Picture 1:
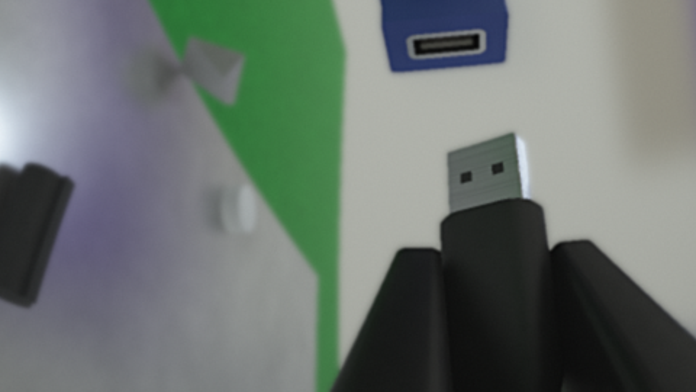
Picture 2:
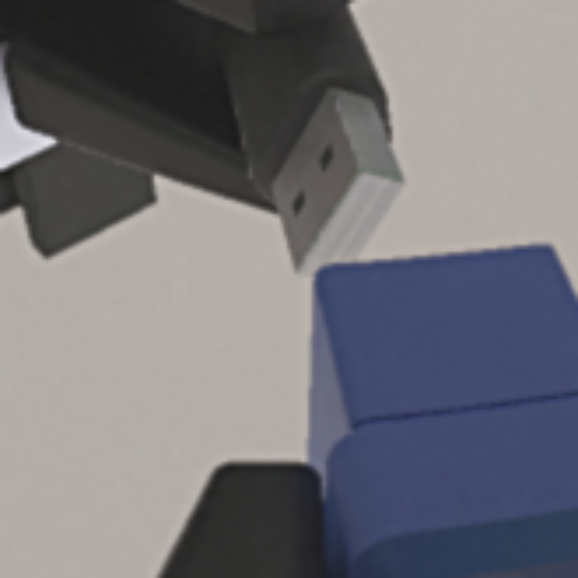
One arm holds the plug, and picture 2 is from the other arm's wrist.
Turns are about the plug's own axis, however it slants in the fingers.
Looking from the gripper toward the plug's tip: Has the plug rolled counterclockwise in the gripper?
Yes
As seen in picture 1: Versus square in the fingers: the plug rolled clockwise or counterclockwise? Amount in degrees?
30° counterclockwise
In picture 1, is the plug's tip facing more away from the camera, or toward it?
Away
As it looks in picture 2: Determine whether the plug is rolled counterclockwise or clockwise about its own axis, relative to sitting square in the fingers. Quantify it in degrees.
30° clockwise
